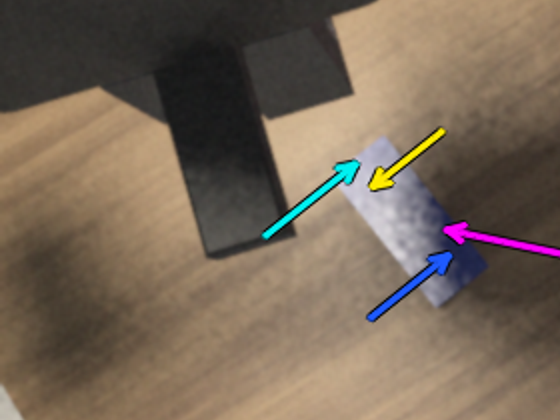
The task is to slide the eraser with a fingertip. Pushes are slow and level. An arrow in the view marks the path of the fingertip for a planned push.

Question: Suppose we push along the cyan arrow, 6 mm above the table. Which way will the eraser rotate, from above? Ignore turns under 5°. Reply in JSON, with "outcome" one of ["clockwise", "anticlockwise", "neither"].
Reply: {"outcome": "clockwise"}
